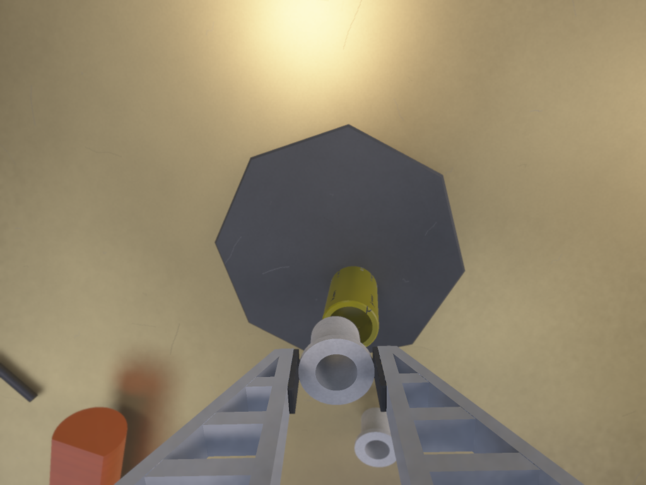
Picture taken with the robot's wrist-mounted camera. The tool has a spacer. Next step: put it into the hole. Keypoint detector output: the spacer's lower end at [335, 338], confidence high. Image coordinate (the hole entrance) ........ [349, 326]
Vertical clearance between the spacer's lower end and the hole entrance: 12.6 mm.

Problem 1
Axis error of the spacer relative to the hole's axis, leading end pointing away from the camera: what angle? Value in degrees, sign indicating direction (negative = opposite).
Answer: 3
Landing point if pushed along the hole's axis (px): [338, 317]
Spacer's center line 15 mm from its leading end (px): [336, 367]

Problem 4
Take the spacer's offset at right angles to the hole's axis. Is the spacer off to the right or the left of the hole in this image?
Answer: The left

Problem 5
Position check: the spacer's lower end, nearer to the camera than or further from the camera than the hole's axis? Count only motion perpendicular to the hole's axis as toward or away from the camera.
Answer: Nearer

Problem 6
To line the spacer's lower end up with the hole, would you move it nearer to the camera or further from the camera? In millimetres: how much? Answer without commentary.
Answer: Further, 3.1 mm
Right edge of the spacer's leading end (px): [359, 340]

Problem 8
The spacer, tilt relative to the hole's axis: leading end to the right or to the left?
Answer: Left

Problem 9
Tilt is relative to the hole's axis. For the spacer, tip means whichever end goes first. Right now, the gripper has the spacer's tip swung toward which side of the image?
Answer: Left
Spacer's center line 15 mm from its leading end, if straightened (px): [330, 369]
